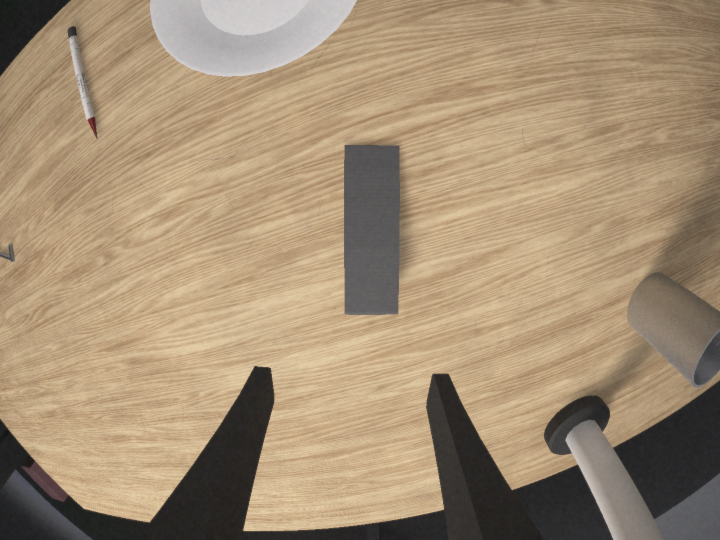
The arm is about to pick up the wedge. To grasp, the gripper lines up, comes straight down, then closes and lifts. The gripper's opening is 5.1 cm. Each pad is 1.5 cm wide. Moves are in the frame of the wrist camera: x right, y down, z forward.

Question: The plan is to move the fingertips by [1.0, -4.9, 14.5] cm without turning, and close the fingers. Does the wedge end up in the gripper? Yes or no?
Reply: Yes

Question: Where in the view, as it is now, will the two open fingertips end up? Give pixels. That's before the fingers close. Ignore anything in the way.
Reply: [335, 252] and [404, 255]

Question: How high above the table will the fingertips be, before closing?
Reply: 1.2 cm
